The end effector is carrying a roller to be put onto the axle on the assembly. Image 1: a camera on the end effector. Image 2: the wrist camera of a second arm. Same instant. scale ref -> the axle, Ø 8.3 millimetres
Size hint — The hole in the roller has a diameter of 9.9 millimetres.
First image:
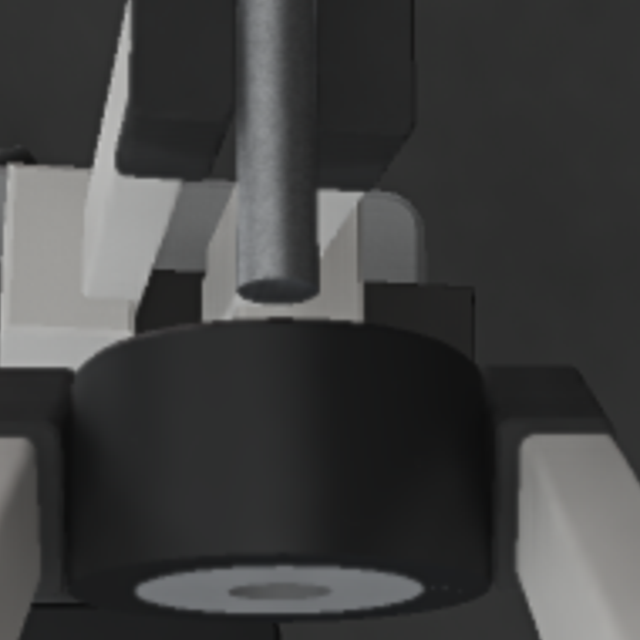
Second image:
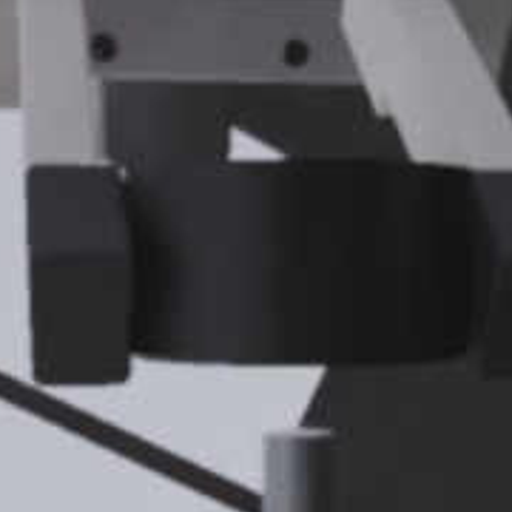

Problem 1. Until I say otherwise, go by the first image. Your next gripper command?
It's lined up and straight, so push it straight on.
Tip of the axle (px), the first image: [278, 291]
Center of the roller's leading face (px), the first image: [278, 378]
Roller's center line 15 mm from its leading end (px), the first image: [279, 528]
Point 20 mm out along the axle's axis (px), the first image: [279, 487]
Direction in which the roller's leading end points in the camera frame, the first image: [-0.01, -0.96, 0.29]
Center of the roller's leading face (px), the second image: [298, 355]
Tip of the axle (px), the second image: [298, 432]
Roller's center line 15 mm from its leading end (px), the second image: [298, 225]
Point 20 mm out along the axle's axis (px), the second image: [298, 260]
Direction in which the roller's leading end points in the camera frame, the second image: [0.00, 0.98, 0.20]
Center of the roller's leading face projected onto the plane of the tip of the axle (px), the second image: [298, 432]
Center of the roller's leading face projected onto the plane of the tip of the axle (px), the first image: [278, 291]
